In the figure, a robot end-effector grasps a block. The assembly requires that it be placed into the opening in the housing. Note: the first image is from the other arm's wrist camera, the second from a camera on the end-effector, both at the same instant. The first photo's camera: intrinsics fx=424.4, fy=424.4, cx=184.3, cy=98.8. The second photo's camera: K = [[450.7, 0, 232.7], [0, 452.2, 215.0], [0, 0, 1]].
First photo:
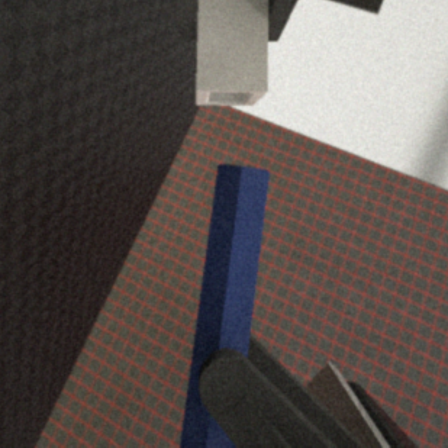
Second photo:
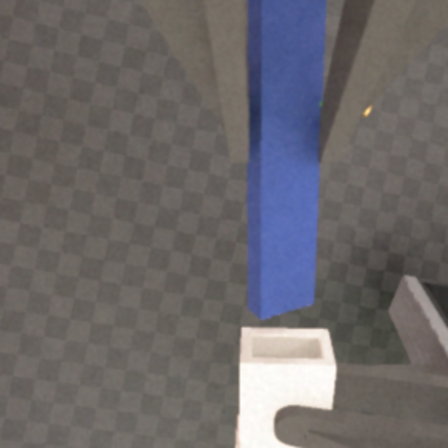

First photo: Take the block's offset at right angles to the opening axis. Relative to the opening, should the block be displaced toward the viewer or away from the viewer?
Toward the viewer

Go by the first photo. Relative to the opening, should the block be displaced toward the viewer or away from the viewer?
Toward the viewer

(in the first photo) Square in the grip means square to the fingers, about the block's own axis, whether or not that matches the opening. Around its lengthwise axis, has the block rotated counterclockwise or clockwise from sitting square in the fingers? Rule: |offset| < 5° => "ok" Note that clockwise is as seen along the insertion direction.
Counterclockwise

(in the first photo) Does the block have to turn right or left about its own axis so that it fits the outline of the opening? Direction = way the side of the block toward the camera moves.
Right

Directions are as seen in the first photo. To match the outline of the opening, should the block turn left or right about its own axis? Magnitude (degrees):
31° right

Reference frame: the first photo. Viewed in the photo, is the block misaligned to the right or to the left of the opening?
Right

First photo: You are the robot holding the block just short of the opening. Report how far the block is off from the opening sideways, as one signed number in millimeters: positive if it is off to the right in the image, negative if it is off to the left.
+4 mm

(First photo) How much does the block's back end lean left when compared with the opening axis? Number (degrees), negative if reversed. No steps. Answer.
7

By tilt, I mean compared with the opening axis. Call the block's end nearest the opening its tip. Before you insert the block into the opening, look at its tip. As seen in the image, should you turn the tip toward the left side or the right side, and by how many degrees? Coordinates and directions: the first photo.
The left side, 7 degrees
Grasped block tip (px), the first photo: [245, 166]
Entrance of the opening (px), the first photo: [227, 99]
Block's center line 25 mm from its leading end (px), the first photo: [230, 284]
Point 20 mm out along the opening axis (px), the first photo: [226, 192]
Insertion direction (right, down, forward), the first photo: [0.03, -0.99, 0.14]
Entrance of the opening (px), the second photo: [286, 345]
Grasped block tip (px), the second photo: [281, 307]
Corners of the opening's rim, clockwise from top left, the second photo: [251, 334], [318, 336], [322, 357], [251, 355]
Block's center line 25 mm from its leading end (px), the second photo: [283, 205]
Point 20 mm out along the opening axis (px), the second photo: [289, 278]
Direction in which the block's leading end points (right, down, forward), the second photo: [0.01, 0.96, 0.29]
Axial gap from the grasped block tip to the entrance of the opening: 15 mm
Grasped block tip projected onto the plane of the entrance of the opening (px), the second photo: [279, 356]
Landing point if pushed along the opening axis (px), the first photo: [245, 100]
